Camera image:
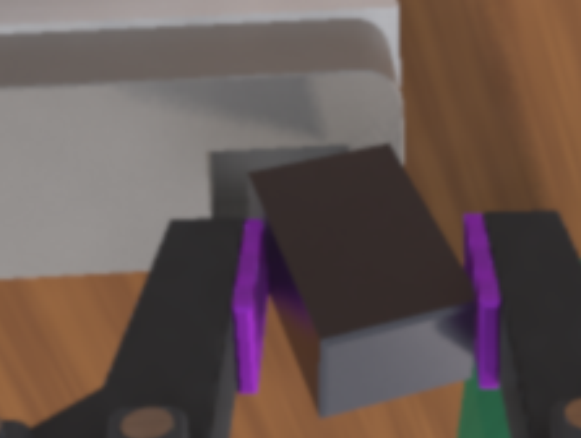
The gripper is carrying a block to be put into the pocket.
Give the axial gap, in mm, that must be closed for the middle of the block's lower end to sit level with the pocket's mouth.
8 mm
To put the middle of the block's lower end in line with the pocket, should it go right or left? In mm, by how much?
left, 5 mm
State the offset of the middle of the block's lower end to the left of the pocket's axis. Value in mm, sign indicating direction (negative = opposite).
-5
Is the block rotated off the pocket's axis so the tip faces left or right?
left
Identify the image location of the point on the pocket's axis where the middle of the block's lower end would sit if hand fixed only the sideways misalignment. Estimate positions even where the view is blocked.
(281, 223)
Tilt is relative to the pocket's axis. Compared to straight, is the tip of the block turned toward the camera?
Yes
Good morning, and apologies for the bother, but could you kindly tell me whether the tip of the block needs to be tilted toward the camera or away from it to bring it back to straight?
Away
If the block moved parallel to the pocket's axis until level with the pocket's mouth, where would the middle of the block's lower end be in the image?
(315, 161)
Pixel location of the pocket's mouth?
(280, 191)
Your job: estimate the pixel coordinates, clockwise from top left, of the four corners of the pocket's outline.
(205, 151), (350, 144), (352, 230), (212, 237)
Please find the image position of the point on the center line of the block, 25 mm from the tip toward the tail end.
(386, 331)
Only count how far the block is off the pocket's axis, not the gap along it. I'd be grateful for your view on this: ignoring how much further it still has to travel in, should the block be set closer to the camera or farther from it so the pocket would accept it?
farther
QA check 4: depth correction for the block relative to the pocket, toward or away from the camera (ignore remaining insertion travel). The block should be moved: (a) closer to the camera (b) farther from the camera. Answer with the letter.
b
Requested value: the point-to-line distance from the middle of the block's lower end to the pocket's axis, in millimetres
7 mm
